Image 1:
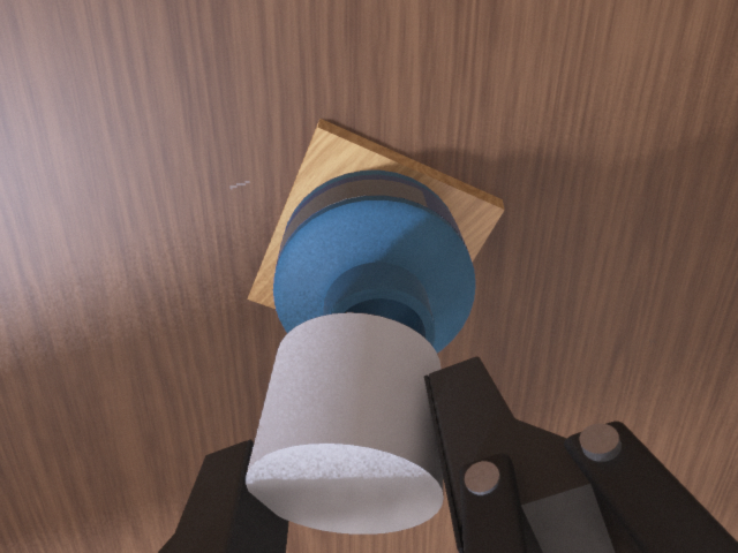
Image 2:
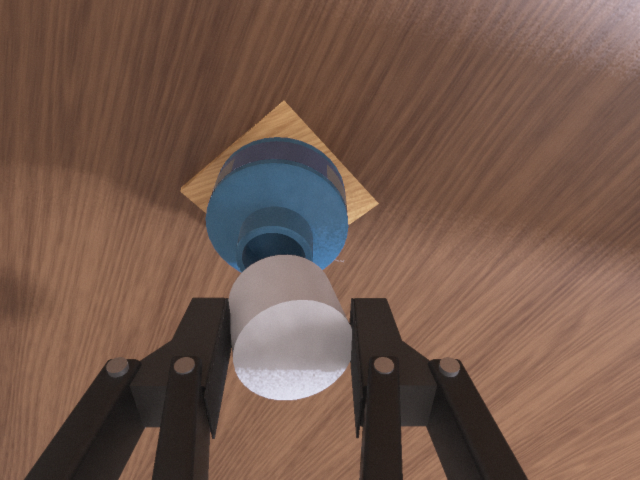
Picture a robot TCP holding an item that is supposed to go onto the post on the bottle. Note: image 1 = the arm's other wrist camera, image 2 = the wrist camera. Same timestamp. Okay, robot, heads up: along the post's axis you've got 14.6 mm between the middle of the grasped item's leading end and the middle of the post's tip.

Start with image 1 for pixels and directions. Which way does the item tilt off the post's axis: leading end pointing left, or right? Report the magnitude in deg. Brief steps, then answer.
Leading end at x=358, y=367
20 mm back along its center line: x=347, y=460
If it were straight, that would be at x=361, y=443
The difference has a component of 15.1 px left
At about 5.9 px/mm, that's 15.1 / 5.9 = 2.6 mm
Its tail end leans asin(2.6 / 20) = 7° that way, so its leading end points right
Final answer: right, 7 degrees

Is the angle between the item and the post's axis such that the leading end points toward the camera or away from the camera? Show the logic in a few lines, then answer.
If it were straight, the item would be seen about 39° from end-on
It's seen about 53° from end-on
Its tail end leans 53 - 39 = 14° away from the camera, so its leading end points toward the camera
Final answer: toward

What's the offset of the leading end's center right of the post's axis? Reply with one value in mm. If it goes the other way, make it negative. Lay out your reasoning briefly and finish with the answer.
Leading end at x=358, y=367, post at x=379, y=338
Gap along the axis ≈ 14.6 mm
Pushed straight on, it lands at x=357, y=325
Its miss has a component of 21.1 px left
Scale that way ≈ 4.49 px/mm
Offset = 21.1 / 4.49 = 4.7 mm
Final answer: -4.7

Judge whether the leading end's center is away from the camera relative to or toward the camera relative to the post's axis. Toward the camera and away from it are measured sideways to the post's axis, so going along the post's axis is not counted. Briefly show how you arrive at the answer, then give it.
Image 1: leading end at x=358, y=367, post at x=379, y=338
Image 2: leading end at x=281, y=300, post at x=273, y=259
Let g be the gap along the axis, d the offset away from image 1's camera, and s the offset to the right in image 1
s ≈ -4.7 mm
In image 1 it looks 5.4 mm out along the axis: 0.59 g + 0.81 d + 0.03 s = 5.4
In image 2 it looks 12.7 mm out along the axis: 0.61 g - 0.77 d - 0.18 s = 12.7
Solving: g = 14.6 mm, d = -3.8 mm
Final answer: toward

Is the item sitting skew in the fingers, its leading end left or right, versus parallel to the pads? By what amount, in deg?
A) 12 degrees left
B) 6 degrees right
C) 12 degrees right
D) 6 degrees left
C
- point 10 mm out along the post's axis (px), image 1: x=381, y=366
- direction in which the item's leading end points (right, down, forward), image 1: [0.07, -0.69, 0.72]
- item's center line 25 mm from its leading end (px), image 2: x=294, y=350
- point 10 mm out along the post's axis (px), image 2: x=271, y=278
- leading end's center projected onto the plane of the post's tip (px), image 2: x=283, y=271
